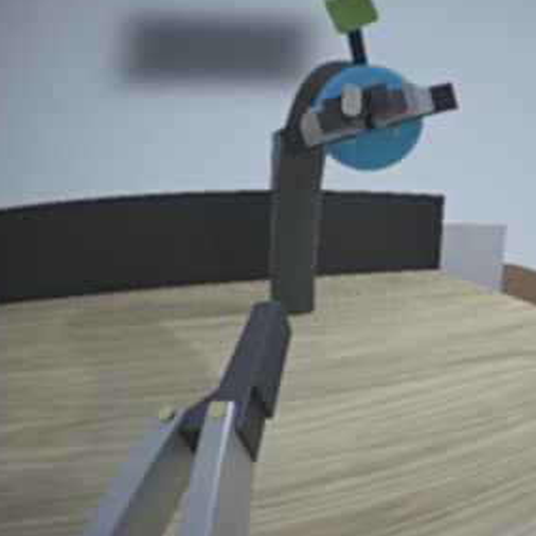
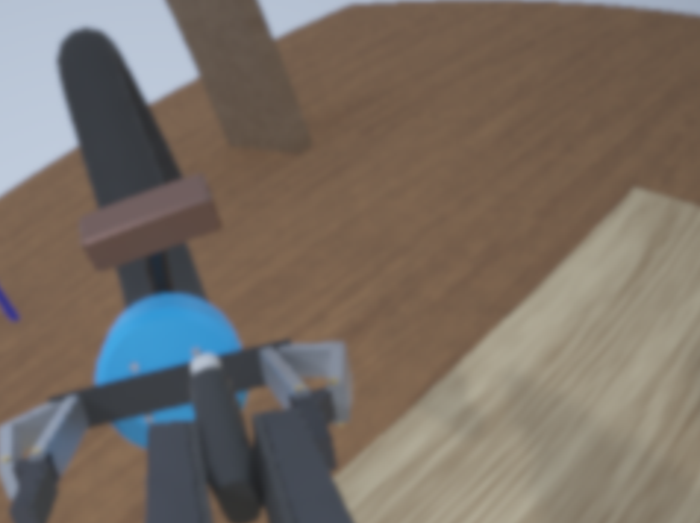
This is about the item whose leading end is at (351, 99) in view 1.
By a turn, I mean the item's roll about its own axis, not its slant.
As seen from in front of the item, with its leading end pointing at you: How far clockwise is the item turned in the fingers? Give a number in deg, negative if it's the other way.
18
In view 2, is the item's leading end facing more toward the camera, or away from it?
Away
